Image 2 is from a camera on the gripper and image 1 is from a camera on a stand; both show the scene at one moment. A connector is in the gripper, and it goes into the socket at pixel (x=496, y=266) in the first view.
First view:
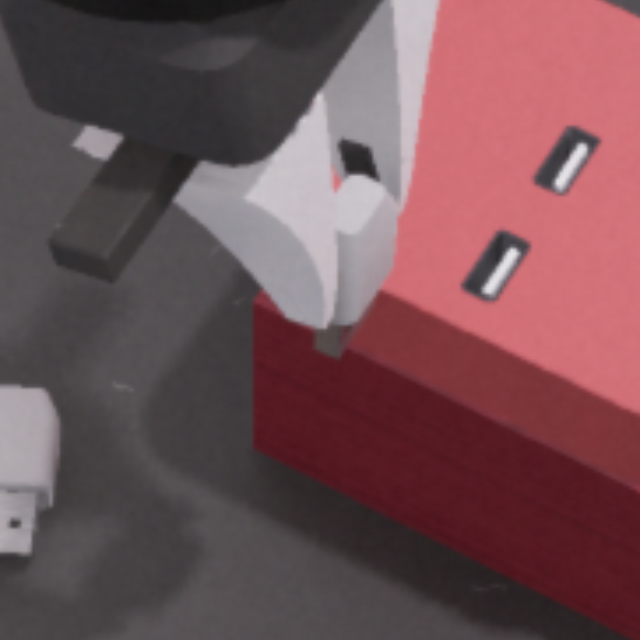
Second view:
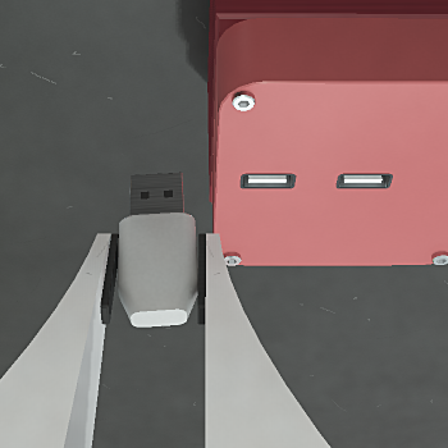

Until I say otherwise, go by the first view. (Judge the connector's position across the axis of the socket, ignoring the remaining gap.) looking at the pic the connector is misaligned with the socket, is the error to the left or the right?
to the left
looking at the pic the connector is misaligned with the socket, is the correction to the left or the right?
to the right
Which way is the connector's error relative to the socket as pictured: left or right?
Left
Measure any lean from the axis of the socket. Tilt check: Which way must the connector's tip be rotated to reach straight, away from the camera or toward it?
The tip must be rotated 3° away from the camera.
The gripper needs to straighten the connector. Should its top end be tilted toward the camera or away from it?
toward
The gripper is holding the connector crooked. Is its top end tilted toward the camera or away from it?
away
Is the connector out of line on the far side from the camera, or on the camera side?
On the camera side, 19 mm.
